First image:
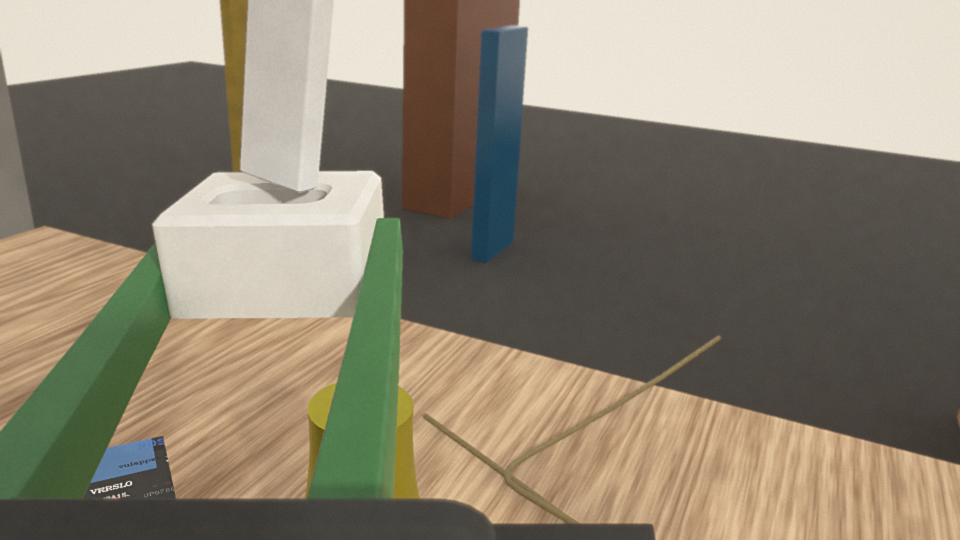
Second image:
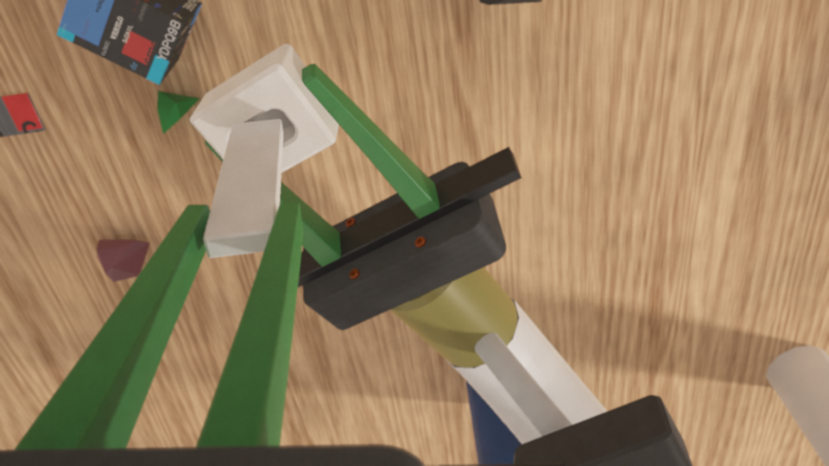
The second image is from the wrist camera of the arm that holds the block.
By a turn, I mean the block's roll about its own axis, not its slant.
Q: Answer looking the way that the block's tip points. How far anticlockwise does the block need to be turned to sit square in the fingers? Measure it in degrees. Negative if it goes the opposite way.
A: -1.4
